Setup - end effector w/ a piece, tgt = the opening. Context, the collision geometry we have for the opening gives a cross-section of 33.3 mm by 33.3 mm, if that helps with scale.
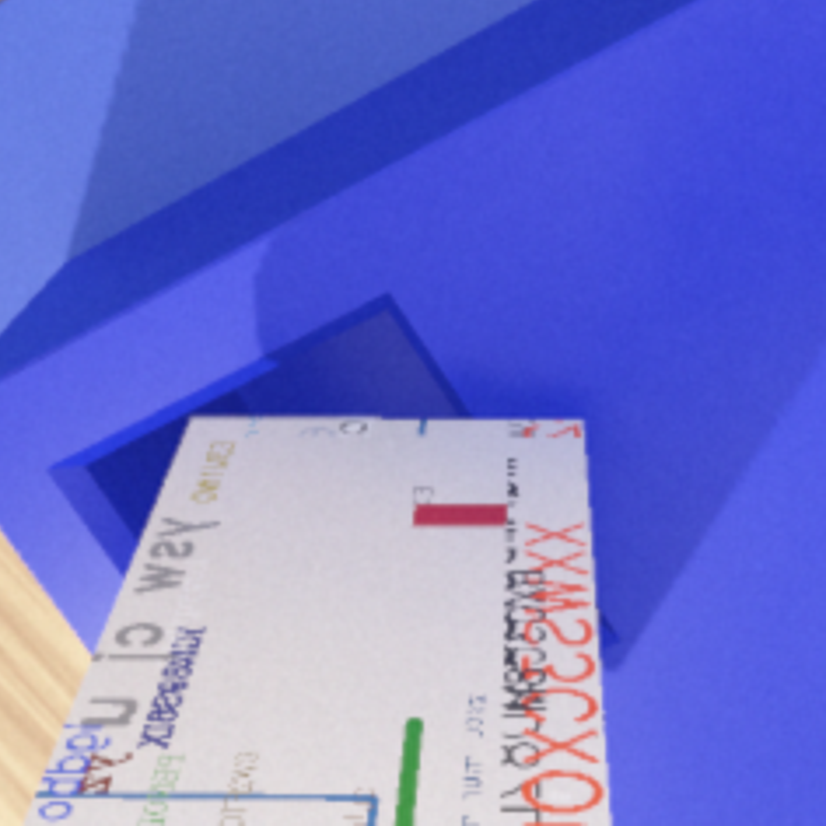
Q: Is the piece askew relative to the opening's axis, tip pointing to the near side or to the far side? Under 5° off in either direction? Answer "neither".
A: far side

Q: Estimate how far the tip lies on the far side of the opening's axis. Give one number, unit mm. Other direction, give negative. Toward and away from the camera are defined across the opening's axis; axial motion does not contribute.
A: -3.0

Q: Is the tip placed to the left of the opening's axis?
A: no

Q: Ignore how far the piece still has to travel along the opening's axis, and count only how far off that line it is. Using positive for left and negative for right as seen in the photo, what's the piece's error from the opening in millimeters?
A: -6.2 mm

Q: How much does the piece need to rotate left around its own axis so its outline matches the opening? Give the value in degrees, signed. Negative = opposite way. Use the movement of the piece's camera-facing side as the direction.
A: 31.5

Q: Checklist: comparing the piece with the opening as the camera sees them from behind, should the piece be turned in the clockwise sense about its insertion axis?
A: No

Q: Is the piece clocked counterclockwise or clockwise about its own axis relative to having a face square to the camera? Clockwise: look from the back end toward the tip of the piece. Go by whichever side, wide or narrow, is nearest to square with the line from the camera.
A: counterclockwise
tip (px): [390, 594]
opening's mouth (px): [328, 554]
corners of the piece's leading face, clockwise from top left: [192, 416], [582, 418], [580, 764], [208, 761]
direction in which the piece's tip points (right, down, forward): [0.02, -0.21, 0.98]
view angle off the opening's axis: 37.5°
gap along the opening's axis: 5.7 mm
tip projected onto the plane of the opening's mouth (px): [405, 554]
